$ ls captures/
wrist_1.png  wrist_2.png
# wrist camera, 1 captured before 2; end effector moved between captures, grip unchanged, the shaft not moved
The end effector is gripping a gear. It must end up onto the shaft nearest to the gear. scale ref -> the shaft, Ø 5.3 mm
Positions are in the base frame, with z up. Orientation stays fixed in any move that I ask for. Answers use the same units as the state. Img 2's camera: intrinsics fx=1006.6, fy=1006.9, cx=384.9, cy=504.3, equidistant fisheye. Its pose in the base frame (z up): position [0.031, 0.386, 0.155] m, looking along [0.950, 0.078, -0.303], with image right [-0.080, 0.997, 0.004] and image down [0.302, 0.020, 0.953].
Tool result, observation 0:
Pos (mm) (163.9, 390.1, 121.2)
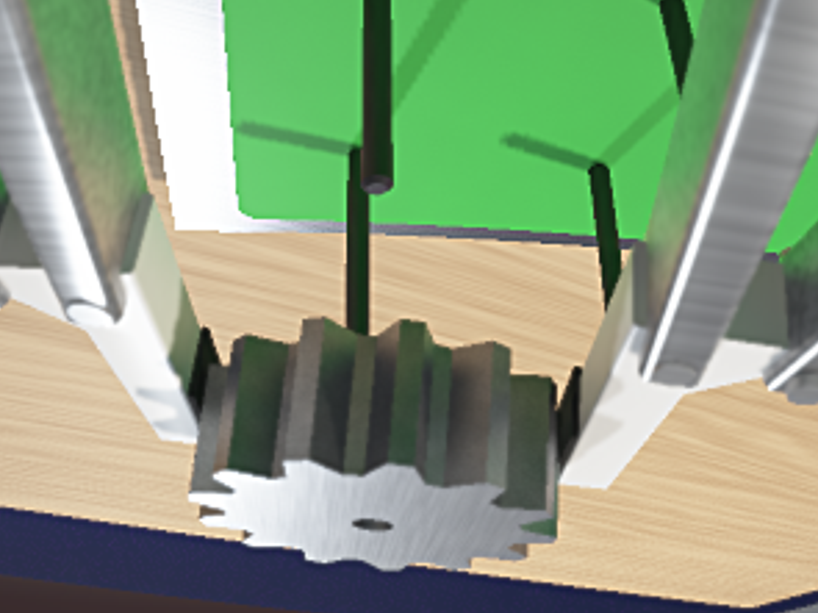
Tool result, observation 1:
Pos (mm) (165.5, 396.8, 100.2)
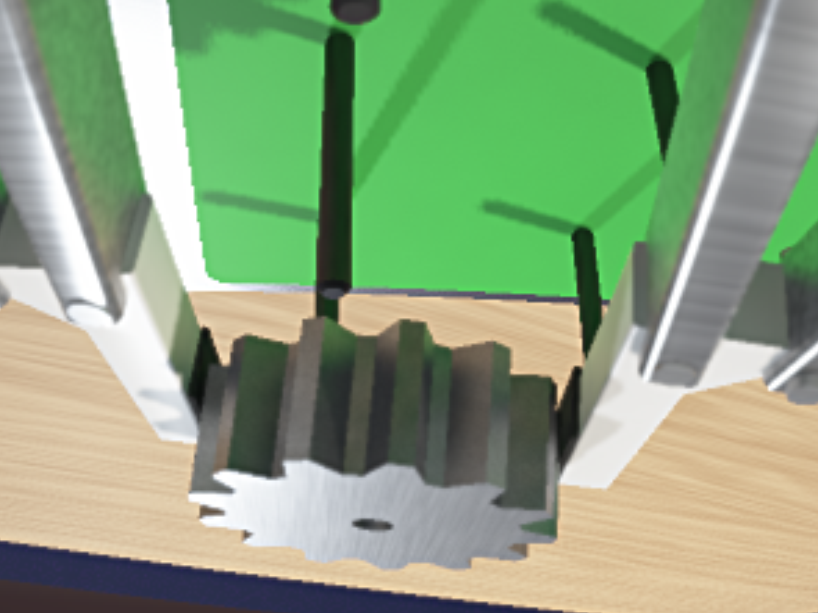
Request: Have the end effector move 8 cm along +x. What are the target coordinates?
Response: (245.5, 396.8, 100.2)
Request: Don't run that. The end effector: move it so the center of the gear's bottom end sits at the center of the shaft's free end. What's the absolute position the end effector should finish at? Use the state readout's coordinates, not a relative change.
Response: (170.6, 389.7, 80.6)
